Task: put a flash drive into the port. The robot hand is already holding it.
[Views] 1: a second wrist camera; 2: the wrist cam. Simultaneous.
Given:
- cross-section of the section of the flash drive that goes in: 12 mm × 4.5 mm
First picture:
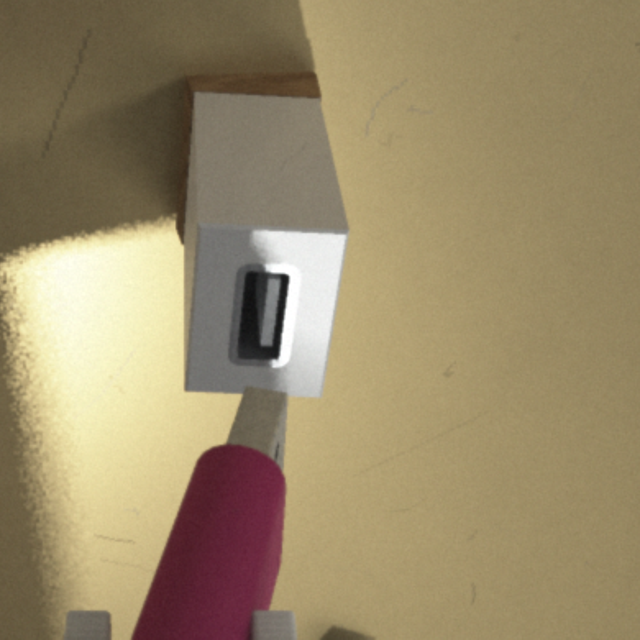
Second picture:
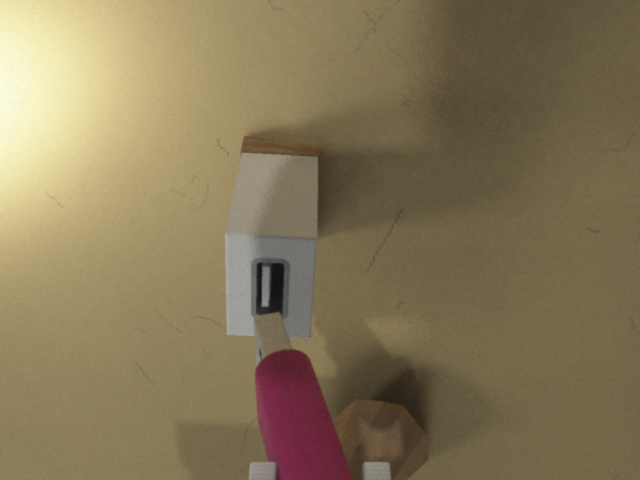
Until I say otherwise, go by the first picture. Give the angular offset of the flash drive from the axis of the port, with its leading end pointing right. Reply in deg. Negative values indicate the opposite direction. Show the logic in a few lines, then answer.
Leading end at (264, 432)
20 mm back along its center line: (220, 574)
If it were straight, that would be at (278, 583)
The difference has a component of 56.4 px left
At about 11.03 px/mm, that's 56.4 / 11.03 = 5.1 mm
Its back end leans asin(5.1 / 20) = 15° that way, so its leading end points right
Final answer: +15
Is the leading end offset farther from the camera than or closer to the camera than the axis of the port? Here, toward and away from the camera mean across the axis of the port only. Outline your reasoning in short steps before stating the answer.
The first picture: leading end at (264, 432), port at (263, 316)
The second picture: leading end at (267, 340), port at (269, 289)
Let g be the gap along the axis, d the offset away from the first picture's camera, and s the offset to the right in the first picture
s ≈ -1.0 mm
In the first picture it looks 12.1 mm out along the axis: 0.6 g + 0.8 d = 12.1
In the second picture it looks 8.6 mm out along the axis: 0.61 g - 0.77 d + 0.18 s = 8.6
Solving: g = 17.2 mm, d = 2.2 mm
Final answer: Farther
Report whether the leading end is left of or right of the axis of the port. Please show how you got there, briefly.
Leading end at (264, 432), port at (263, 316)
Gap along the axis ≈ 17.2 mm
Pushed straight in, it lands at (255, 332)
Its miss has a component of 8.6 px left
Scale that way ≈ 8.58 px/mm
Offset = 8.6 / 8.58 = 1.0 mm
Final answer: Left
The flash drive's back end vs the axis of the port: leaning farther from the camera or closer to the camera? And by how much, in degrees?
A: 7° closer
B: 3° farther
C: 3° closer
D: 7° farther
C
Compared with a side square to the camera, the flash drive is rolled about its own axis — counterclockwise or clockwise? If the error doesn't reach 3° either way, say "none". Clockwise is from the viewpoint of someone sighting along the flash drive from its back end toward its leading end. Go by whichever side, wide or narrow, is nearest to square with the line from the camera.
Counterclockwise
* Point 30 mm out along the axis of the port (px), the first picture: (281, 506)
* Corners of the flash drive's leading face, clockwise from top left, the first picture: (245, 384), (288, 391), (283, 478), (242, 470)
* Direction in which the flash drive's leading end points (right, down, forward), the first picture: [0.26, -0.52, 0.82]
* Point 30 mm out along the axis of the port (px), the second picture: (258, 406)
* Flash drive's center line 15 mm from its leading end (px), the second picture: (287, 404)
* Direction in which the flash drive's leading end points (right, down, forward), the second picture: [-0.26, -0.54, 0.80]
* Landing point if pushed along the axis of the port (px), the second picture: (273, 280)
